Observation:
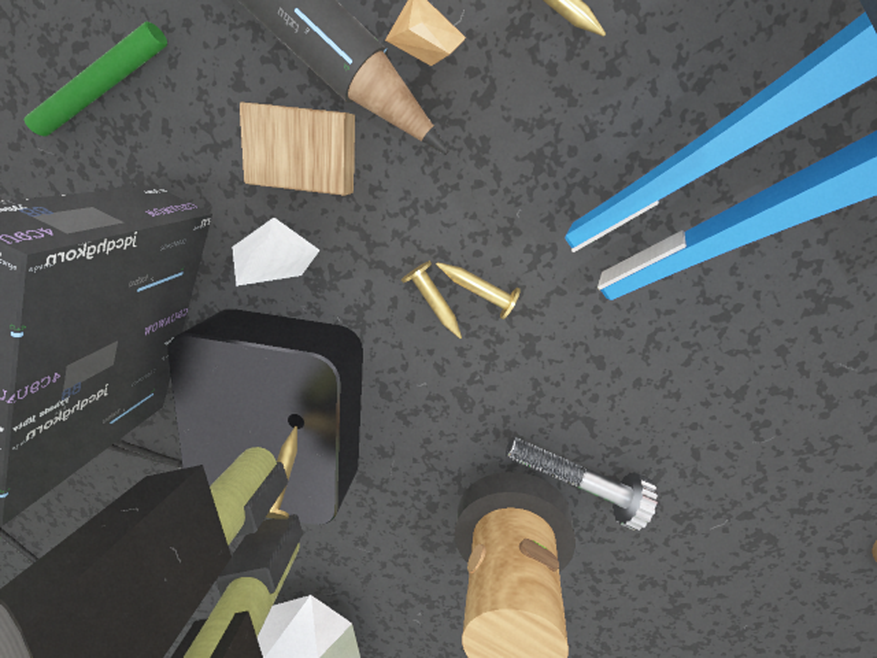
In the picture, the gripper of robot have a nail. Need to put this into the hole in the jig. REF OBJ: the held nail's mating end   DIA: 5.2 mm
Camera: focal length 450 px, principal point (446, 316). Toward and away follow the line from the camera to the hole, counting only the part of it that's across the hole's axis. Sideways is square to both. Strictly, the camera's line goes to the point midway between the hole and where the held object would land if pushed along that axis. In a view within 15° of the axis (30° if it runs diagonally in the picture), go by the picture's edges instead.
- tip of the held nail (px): (296, 426)
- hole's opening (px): (296, 421)
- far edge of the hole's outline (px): (291, 427)
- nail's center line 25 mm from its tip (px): (272, 504)
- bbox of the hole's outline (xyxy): [287, 413, 304, 429]
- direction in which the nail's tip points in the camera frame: [0.10, -0.81, 0.57]
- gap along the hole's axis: 1 mm
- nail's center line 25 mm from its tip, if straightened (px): (257, 476)
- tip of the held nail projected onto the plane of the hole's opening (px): (297, 425)

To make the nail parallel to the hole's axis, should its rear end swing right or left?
left

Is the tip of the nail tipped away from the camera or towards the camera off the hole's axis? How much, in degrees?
towards, 28°

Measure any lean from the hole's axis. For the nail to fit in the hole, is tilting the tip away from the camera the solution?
Yes

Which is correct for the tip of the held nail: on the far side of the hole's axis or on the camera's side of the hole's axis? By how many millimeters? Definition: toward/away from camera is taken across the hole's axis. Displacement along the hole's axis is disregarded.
far side, 1 mm
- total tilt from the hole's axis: 34°
